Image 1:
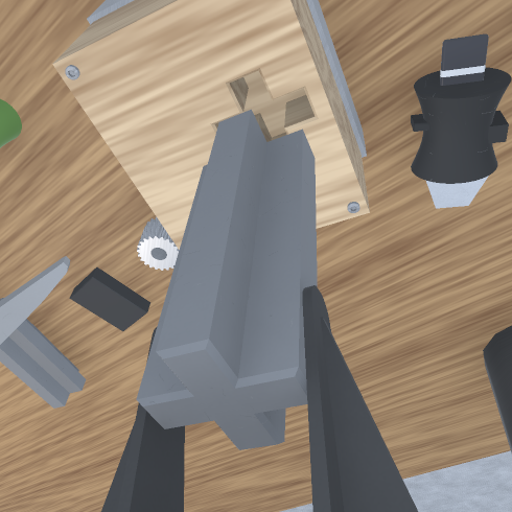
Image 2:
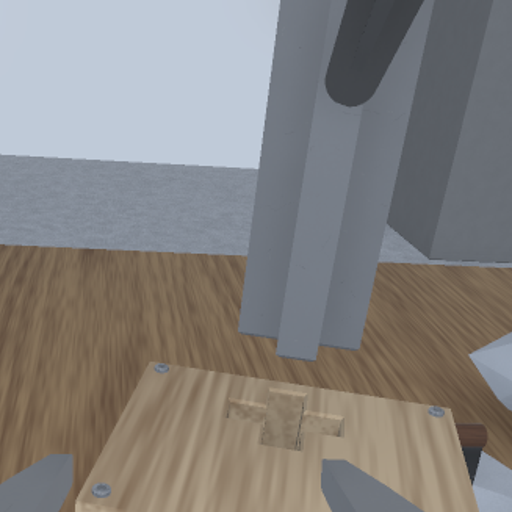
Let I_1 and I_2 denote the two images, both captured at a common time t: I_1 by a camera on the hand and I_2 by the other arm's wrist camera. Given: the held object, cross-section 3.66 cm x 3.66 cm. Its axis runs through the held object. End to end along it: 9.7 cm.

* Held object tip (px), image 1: (258, 160)
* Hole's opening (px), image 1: (263, 121)
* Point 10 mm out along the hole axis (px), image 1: (262, 134)
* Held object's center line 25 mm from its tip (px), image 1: (252, 202)
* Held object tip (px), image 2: (298, 336)
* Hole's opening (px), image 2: (284, 417)
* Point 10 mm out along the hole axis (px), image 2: (288, 390)
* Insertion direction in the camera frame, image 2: [-0.06, 0.88, 0.47]
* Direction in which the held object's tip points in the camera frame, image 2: [-0.06, 0.88, 0.47]
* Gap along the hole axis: 29.0 mm
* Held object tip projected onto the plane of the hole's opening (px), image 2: (284, 417)
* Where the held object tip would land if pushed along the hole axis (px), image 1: (263, 121)

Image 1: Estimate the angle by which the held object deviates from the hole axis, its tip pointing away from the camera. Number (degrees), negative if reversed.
0

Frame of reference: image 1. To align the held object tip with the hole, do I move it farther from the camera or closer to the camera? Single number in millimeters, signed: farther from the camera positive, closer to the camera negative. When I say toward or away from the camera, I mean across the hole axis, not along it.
0.0

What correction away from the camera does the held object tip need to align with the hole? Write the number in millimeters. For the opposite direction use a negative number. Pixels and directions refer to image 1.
0.0

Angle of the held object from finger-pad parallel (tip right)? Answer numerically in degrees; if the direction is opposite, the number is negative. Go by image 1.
0

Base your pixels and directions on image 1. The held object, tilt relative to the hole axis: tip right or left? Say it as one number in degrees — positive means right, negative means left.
0

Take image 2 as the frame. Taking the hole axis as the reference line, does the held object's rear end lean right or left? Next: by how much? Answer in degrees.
0 degrees

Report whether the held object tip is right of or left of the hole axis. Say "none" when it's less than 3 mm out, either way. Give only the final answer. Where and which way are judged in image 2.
none
